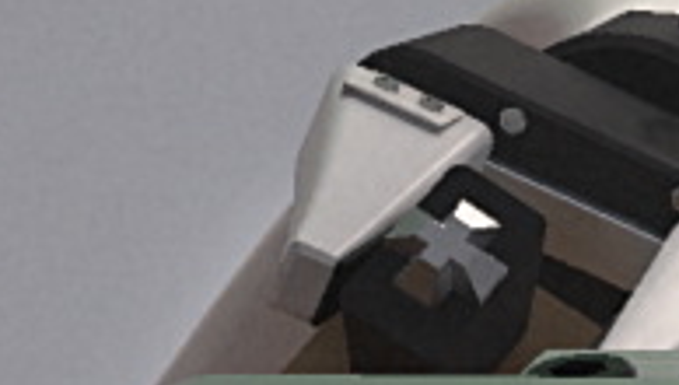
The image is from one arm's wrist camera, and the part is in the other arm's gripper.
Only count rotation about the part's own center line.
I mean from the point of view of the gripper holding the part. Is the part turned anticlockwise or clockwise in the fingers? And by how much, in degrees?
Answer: anticlockwise, 10.1 degrees
